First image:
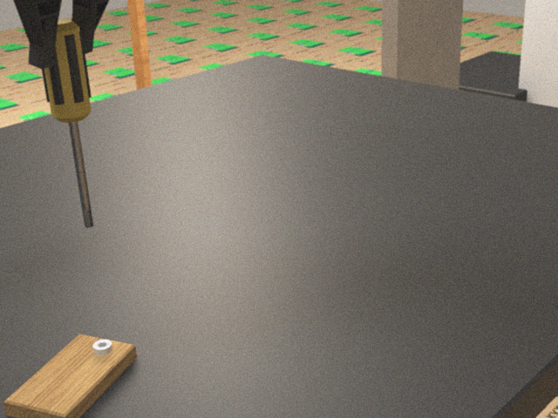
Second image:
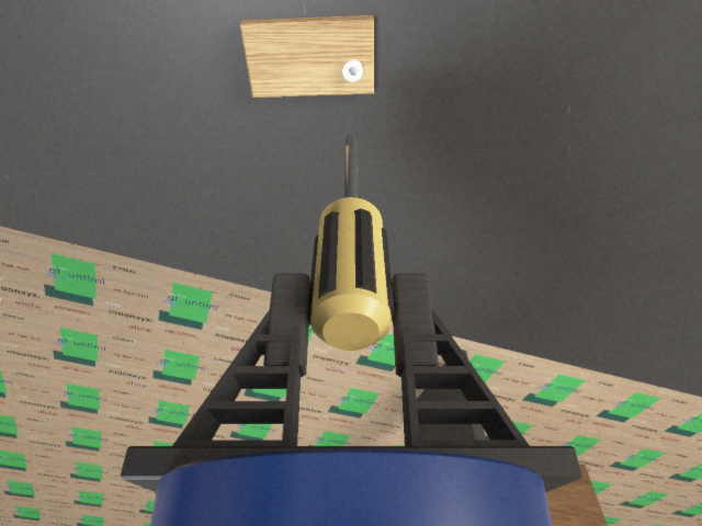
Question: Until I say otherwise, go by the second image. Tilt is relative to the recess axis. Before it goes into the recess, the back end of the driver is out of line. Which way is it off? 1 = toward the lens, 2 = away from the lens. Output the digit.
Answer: 1
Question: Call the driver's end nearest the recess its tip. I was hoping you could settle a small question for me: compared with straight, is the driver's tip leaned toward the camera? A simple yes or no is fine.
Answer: No
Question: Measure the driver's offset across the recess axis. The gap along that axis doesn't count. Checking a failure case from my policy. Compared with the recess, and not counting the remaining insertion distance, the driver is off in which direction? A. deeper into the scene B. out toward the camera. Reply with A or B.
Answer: A
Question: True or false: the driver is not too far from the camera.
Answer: False
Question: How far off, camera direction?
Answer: 2.5 mm too far from the camera.
